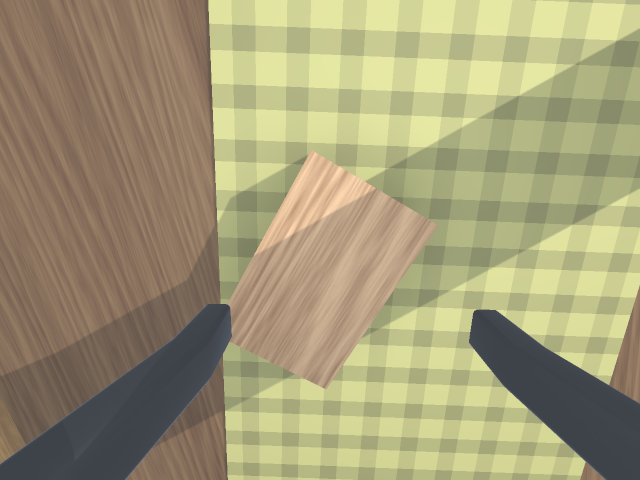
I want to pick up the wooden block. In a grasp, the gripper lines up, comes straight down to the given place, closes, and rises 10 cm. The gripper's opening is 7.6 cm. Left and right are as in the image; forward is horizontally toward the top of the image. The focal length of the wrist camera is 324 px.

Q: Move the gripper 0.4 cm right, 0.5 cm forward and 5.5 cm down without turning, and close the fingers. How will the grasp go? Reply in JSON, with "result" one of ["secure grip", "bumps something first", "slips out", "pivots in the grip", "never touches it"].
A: {"result": "bumps something first"}
